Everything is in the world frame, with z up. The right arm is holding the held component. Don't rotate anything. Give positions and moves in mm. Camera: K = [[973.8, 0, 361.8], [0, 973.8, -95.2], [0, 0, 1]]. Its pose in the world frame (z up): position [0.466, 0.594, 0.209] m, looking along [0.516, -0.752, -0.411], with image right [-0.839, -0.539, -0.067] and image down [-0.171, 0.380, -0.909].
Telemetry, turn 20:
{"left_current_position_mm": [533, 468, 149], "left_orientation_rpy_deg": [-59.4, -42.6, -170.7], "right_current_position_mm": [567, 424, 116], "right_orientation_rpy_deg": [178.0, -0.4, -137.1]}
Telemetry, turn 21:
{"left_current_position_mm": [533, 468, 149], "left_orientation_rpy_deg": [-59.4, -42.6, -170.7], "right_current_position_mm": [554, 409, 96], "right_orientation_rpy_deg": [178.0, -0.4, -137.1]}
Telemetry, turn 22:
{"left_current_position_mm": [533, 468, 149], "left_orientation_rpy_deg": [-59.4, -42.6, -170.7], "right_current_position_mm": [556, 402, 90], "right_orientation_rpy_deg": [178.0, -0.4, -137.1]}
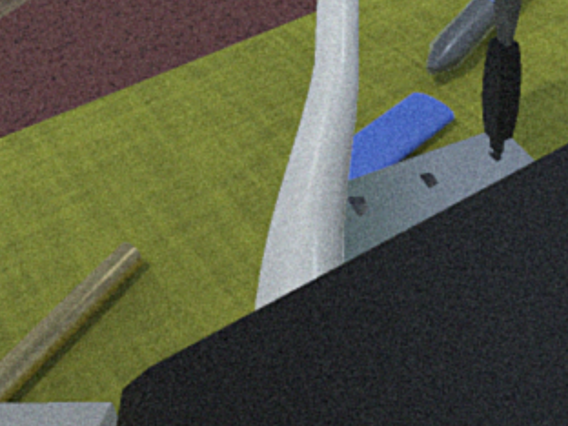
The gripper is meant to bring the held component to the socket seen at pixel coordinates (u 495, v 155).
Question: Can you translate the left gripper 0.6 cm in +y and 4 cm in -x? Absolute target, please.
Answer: [493, 474, 149]
